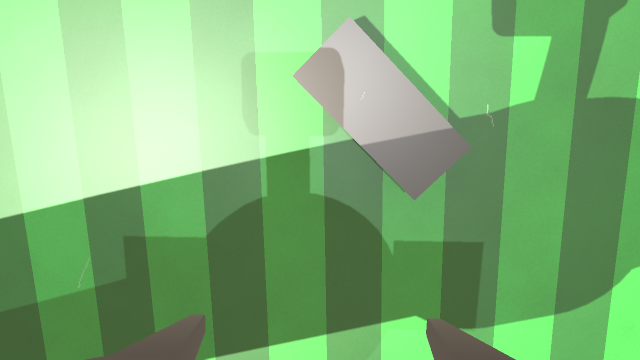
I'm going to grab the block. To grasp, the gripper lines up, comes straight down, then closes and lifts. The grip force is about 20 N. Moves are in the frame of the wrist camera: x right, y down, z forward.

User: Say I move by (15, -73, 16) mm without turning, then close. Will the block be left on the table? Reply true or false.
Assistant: false

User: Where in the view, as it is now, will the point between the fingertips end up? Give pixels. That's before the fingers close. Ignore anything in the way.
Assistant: (364, 77)
